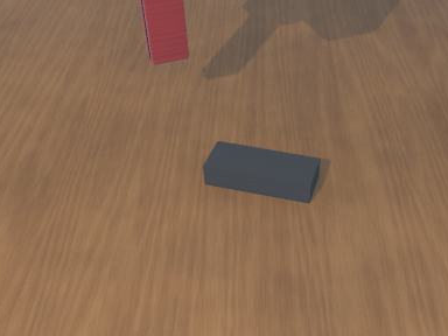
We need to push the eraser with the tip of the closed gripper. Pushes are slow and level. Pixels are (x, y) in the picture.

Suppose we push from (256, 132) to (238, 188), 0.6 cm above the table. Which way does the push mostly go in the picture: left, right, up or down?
down

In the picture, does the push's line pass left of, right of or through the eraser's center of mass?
Left of it

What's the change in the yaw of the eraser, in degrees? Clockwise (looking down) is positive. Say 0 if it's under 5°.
-53
